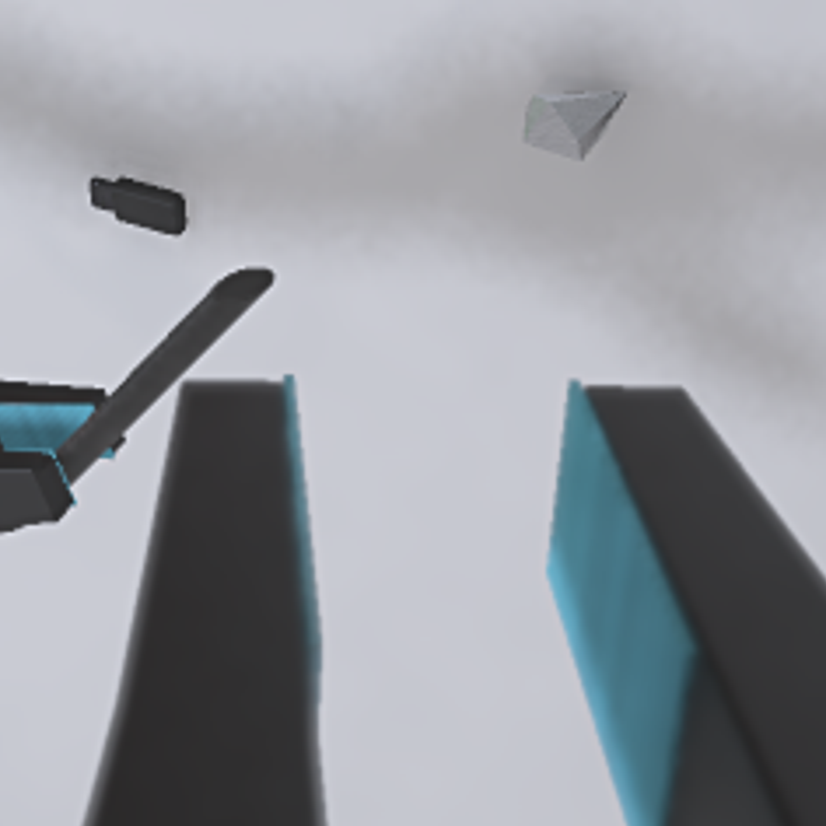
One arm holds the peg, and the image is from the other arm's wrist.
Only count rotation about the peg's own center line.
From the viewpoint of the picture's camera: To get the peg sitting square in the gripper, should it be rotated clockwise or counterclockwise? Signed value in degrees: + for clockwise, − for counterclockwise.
-20
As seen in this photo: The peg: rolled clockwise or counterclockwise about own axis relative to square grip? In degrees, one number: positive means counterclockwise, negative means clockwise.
-20
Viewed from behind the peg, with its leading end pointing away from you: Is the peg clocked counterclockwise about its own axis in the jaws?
Yes
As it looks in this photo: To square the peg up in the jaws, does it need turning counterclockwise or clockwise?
Counterclockwise
